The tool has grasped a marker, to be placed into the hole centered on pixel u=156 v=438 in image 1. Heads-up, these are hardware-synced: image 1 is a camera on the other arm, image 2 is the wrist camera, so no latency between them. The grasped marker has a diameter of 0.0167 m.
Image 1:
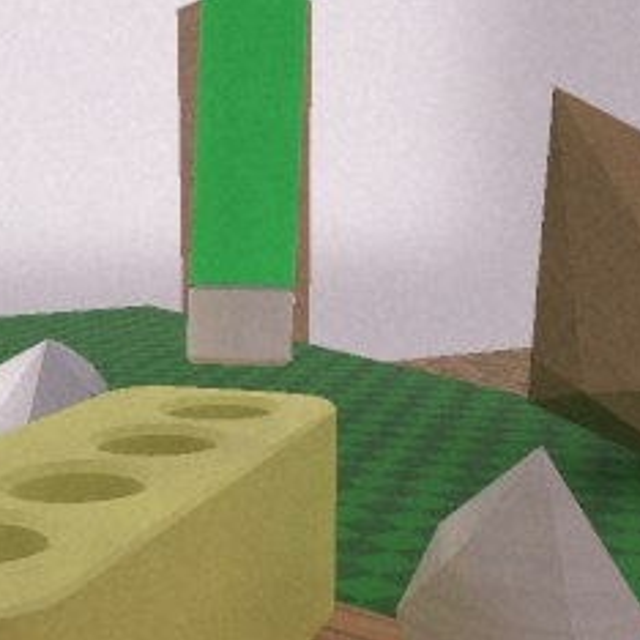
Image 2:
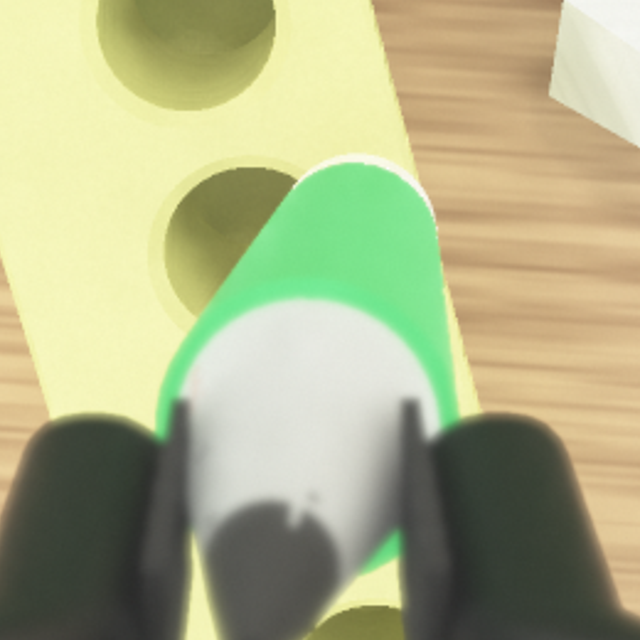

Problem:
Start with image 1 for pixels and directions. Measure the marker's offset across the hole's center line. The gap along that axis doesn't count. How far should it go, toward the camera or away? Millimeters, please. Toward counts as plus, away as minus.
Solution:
-2.2 mm
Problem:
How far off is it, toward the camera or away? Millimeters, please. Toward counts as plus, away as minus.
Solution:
+2.2 mm
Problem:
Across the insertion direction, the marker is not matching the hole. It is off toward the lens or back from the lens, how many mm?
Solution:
Toward the lens, 2.2 mm.
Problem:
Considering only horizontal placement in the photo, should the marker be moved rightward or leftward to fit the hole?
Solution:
It should be moved leftward.
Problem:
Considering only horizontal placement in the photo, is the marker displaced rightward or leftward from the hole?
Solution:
It's displaced rightward.
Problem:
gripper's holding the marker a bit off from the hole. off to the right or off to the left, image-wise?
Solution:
to the right
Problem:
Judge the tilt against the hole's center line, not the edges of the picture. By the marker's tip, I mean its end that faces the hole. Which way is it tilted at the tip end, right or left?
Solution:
left
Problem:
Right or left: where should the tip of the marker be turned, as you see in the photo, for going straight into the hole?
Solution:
right
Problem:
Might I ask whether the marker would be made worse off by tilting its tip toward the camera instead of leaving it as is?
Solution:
Yes
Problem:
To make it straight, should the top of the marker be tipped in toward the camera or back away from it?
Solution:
It should be tipped 9 degrees in toward the camera.
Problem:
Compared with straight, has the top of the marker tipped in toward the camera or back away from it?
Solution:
It has tipped 9 degrees back away from the camera.
